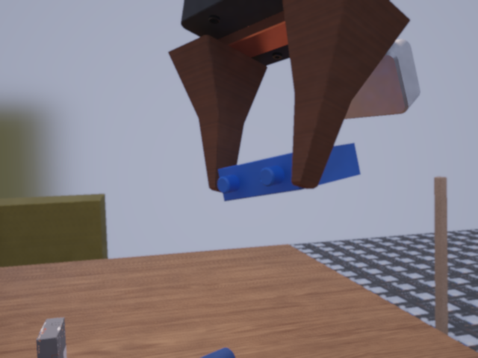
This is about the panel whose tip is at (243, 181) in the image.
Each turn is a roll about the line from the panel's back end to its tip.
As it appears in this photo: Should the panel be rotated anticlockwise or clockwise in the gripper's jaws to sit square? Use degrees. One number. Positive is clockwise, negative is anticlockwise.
4
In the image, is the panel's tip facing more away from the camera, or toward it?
Toward
